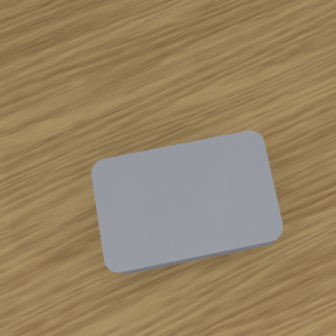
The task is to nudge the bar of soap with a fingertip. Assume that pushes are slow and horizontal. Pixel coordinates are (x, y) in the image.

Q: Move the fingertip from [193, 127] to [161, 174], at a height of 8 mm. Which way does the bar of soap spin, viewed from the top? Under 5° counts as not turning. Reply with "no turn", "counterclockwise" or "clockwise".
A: counterclockwise
